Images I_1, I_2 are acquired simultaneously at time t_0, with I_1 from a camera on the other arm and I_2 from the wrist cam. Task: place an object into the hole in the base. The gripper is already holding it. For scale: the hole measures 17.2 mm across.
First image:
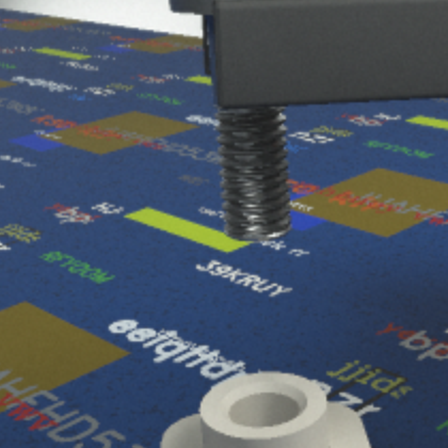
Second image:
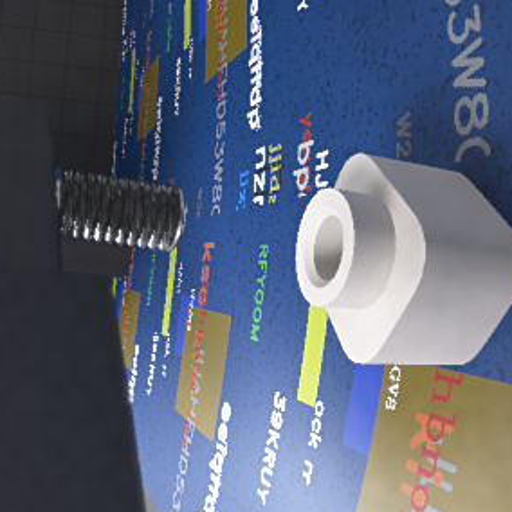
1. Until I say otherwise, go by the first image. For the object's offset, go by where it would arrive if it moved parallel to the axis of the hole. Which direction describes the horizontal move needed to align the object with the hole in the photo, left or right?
Left
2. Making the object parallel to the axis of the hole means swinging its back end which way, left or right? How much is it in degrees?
0°
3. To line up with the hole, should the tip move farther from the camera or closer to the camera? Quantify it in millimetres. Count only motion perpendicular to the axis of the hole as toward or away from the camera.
closer, 4.7 mm
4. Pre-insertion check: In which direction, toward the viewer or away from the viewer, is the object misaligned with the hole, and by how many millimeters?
Away from the viewer, 4.7 mm
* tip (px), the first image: [258, 231]
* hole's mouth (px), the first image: [263, 403]
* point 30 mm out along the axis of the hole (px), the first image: [255, 290]
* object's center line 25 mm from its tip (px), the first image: [250, 123]
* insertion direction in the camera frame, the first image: [0.04, 0.91, 0.41]
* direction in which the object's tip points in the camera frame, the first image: [0.04, 0.93, 0.37]
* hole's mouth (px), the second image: [322, 247]
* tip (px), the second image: [175, 219]
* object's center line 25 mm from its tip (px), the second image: [71, 203]
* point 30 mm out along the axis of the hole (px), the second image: [218, 235]
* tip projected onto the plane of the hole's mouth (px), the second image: [331, 237]
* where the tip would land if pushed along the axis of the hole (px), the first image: [269, 393]
